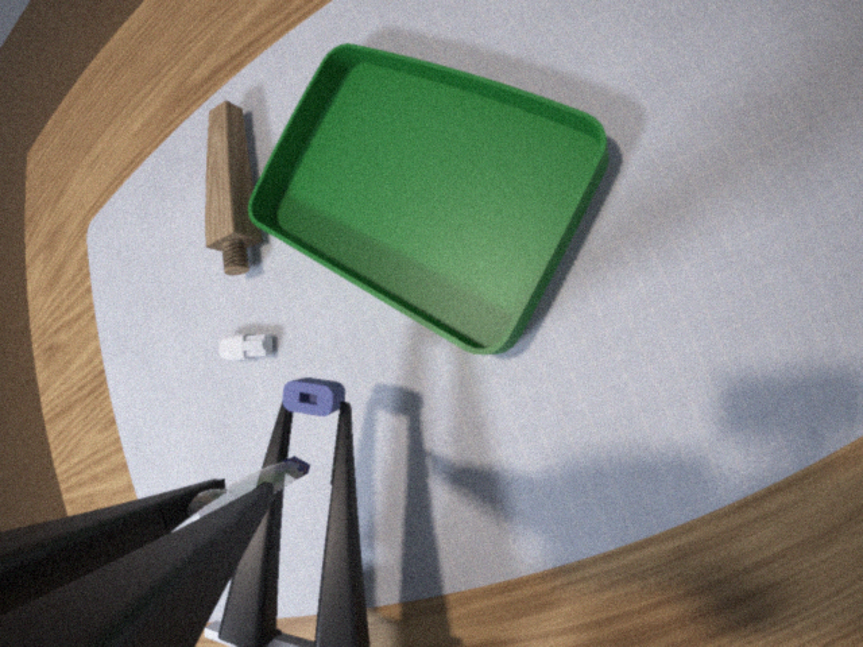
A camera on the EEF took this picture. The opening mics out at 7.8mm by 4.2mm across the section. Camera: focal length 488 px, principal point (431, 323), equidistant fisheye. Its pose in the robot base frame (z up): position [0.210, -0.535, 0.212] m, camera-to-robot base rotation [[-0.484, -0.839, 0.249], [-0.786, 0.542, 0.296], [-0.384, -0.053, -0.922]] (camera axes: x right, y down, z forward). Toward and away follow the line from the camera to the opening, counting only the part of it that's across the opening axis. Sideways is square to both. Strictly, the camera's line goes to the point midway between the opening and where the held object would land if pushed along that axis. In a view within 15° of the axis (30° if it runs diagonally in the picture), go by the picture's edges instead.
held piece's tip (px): (301, 464)
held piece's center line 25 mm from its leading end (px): (260, 484)
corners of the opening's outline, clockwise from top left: (299, 391), (317, 394), (316, 405), (298, 402)
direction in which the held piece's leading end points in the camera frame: [0.30, -0.01, 0.96]
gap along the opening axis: 19.2 mm
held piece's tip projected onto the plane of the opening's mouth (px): (320, 452)
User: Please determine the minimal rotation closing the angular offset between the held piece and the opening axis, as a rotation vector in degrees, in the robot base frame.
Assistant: [9, -4, 1]
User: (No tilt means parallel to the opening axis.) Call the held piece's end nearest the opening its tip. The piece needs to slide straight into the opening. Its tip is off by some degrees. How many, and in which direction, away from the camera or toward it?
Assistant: 9 degrees, toward the camera.
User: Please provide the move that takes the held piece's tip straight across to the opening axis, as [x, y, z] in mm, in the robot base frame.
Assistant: [20.4, -7.7, 1.9]
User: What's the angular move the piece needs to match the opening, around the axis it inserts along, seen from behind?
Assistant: 15 degrees counterclockwise
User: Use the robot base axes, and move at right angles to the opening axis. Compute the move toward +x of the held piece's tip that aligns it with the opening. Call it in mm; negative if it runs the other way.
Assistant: 20.4
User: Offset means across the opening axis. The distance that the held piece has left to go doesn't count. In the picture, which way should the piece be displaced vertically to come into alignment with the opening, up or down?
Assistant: Up
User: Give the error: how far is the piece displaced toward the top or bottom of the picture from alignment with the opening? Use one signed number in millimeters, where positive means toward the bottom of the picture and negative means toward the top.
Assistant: +21.1 mm
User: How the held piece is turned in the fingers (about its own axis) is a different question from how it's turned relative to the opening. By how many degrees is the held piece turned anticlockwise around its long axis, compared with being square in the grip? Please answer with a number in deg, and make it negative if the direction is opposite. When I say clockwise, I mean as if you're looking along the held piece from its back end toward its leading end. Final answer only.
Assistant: -23
